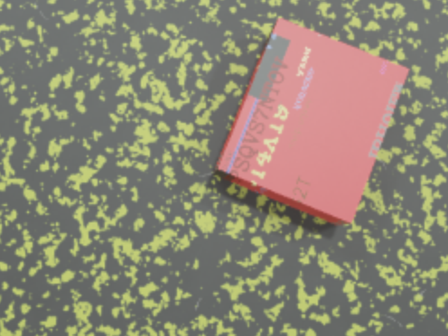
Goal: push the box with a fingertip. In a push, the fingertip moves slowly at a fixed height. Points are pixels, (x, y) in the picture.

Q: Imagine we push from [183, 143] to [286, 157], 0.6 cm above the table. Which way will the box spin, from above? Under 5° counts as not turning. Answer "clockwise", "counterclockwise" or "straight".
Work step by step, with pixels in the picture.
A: In the picture, it goes mostly right.
The center of mass is at [308, 122]. Projected to the push's height, it's at [305, 125].
The push's line passes below the center of mass.
Pushing right, below the center of mass, turns it counterclockwise.
Answer: counterclockwise
